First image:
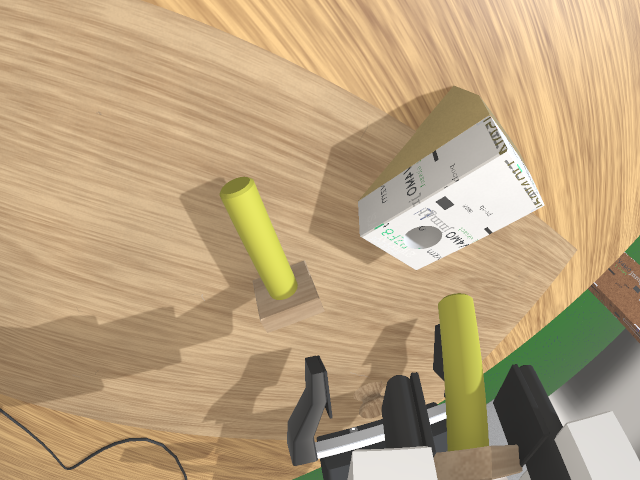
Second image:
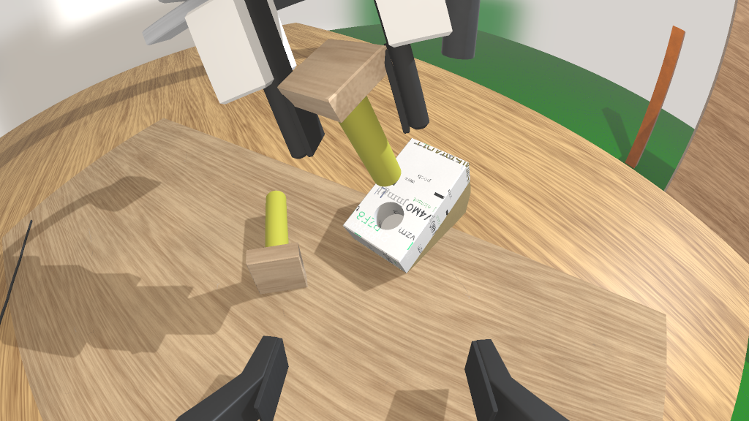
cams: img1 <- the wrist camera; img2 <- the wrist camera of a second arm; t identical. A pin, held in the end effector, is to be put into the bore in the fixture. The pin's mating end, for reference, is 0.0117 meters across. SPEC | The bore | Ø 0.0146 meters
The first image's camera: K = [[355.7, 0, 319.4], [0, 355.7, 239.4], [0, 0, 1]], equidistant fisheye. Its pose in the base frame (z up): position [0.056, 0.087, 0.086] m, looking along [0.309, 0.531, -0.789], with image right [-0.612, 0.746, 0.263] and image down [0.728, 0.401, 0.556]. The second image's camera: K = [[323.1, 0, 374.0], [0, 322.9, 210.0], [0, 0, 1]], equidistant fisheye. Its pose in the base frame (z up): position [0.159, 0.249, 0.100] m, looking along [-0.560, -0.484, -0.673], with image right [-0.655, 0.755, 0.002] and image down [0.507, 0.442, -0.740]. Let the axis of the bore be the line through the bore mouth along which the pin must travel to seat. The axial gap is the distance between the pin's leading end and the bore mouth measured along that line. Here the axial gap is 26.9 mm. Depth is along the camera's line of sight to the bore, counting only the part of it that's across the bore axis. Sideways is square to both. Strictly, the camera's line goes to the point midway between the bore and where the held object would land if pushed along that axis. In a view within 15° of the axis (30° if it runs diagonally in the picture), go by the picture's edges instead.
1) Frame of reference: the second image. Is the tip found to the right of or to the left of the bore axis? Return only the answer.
right
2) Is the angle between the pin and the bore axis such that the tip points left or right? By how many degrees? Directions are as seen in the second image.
right, 2 deg
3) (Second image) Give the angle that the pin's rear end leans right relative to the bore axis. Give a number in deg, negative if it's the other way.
-2
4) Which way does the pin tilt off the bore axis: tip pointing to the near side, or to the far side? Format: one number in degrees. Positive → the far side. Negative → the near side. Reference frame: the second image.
-2
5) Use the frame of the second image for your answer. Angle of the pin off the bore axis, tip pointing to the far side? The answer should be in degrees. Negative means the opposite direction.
-2
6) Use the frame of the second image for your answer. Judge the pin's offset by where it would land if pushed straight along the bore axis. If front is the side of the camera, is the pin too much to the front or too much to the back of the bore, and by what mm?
Too much to the back, 1.1 mm.
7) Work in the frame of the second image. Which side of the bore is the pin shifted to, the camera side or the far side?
The far side, 1.1 mm.
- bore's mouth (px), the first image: (422, 237)
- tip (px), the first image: (455, 300)
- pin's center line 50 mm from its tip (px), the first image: (468, 459)
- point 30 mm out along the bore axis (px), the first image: (434, 313)
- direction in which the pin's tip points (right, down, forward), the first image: [0.07, -0.80, 0.60]
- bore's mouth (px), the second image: (388, 215)
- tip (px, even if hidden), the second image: (387, 175)
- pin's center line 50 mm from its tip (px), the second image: (336, 80)
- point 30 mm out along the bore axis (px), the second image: (370, 181)
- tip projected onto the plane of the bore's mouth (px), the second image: (401, 206)
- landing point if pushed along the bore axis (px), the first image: (442, 233)
